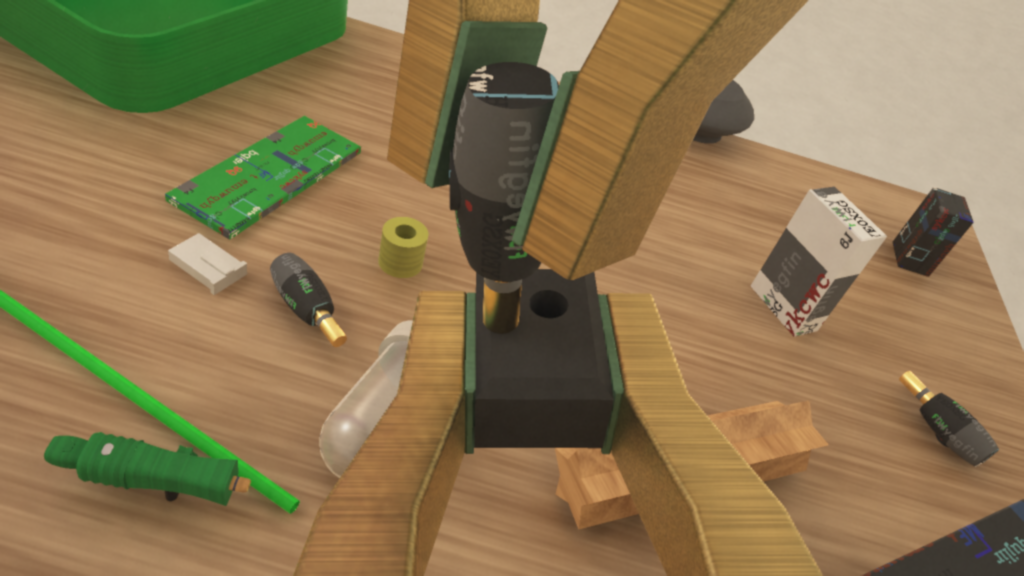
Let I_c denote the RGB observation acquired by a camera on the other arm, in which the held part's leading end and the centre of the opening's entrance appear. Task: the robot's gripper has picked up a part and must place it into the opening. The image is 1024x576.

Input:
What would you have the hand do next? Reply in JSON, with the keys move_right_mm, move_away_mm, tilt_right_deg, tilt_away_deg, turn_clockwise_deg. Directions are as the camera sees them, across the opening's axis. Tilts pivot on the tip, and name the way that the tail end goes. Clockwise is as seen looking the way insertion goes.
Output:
{"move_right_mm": 7.9, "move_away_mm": 5.7, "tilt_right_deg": 0, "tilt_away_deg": 0, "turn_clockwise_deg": 0}
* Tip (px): [500, 321]
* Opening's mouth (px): [548, 303]
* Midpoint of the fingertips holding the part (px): [508, 205]
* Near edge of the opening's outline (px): [547, 318]
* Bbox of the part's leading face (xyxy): [483, 308, 518, 334]
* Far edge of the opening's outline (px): [549, 290]
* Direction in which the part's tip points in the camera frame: [-0.05, 0.71, 0.70]
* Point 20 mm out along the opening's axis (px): [558, 215]
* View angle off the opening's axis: 44°

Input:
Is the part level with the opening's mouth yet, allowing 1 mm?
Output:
Yes
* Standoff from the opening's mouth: 0.7 mm
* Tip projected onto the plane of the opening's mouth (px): [500, 323]
